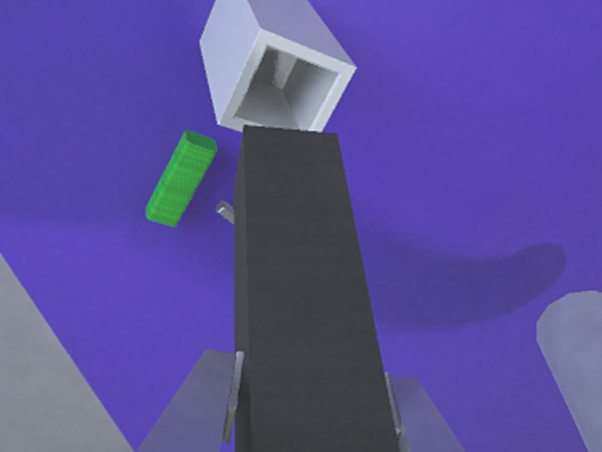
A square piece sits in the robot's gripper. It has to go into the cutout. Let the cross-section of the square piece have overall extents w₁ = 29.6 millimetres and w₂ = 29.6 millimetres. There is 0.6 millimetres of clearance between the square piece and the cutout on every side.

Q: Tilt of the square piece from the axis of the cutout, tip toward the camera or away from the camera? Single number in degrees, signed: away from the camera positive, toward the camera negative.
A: -8
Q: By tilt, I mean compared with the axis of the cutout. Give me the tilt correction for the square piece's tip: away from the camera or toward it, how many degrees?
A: Away from the camera, 8°
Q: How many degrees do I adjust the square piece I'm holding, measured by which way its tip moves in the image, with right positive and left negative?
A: -11°
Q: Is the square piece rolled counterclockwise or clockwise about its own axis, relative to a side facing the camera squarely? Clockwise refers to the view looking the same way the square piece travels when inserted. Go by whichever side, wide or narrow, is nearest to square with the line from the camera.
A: Clockwise
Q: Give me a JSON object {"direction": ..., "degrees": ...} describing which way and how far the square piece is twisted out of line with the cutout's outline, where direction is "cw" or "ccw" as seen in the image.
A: {"direction": "ccw", "degrees": 17}
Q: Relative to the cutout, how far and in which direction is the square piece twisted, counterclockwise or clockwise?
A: It's twisted 17° counterclockwise.
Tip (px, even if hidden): (283, 160)
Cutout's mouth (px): (287, 96)
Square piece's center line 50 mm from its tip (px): (295, 290)
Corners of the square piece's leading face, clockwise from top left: (246, 125), (332, 133), (315, 191), (237, 186)
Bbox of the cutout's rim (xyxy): [235, 47, 339, 139]
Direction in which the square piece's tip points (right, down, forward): [-0.12, -0.73, 0.67]
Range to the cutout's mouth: 22.1 cm
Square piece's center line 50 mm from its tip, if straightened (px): (321, 264)
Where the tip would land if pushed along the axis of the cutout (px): (261, 102)
